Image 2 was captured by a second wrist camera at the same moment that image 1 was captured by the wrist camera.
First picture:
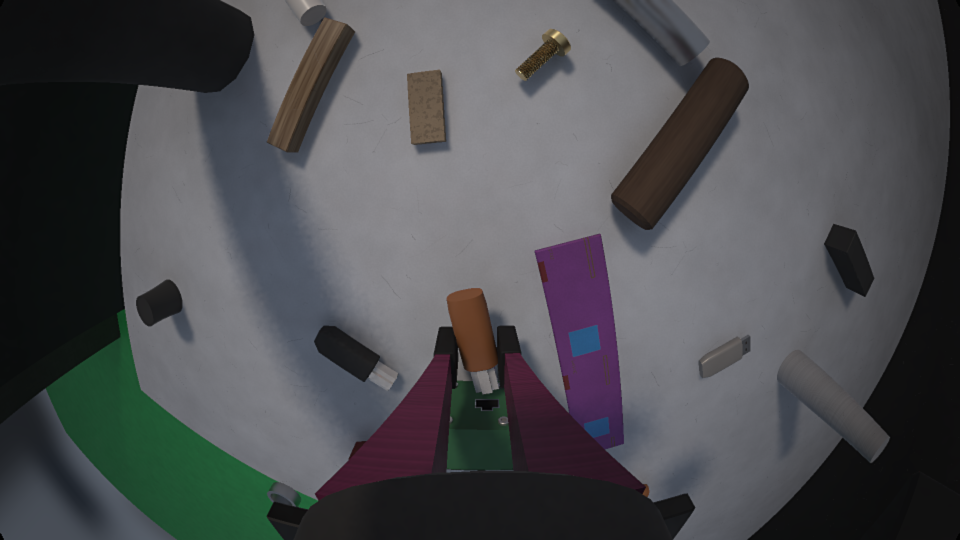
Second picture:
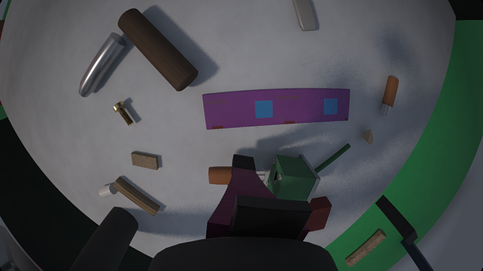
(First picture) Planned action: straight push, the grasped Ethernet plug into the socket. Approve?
No. Tilt the grasped Ethernet plug's back end 10.9° to the right, pivoting on its tip. Turn it 2.6° clockwise, as seen from its back end. Shift the grasped Ethernet plug 1 mm away from the viewer. Then push it straight in.
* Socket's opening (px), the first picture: (487, 403)
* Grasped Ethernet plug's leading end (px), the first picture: (487, 387)
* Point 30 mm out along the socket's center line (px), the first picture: (486, 356)
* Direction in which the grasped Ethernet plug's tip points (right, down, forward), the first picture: [0.20, 0.93, 0.29]
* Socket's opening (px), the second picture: (275, 175)
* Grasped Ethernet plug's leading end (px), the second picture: (264, 174)
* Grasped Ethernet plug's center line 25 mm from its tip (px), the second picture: (238, 175)
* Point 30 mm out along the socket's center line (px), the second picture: (245, 171)
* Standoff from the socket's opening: 12 mm
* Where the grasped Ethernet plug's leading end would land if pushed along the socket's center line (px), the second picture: (275, 176)
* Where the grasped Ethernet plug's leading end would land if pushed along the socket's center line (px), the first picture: (487, 404)
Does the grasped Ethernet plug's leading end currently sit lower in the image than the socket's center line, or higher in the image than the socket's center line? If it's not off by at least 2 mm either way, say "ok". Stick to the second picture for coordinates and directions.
ok
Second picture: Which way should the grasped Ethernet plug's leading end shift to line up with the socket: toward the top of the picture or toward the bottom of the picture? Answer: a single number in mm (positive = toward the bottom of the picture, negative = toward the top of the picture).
0
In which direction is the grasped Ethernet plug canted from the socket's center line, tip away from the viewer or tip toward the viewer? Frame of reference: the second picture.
Toward
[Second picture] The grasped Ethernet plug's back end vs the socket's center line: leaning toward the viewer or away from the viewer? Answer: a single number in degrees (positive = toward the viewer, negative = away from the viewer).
-5.0
